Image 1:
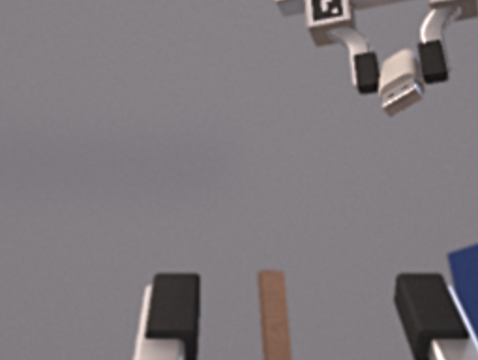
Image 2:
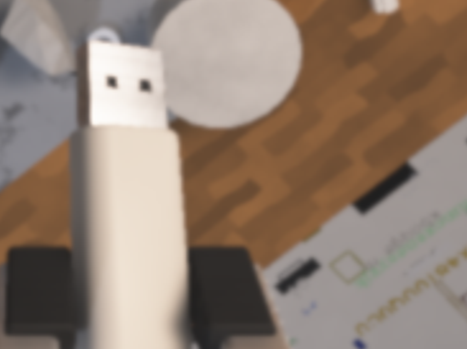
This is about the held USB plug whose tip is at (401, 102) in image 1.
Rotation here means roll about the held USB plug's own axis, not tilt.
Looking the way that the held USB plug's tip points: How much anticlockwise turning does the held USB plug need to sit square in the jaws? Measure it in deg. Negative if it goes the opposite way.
23
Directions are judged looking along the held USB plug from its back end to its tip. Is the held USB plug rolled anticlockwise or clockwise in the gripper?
Clockwise
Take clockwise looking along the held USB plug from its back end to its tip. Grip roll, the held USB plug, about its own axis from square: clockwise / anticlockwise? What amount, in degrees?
Clockwise, 23°
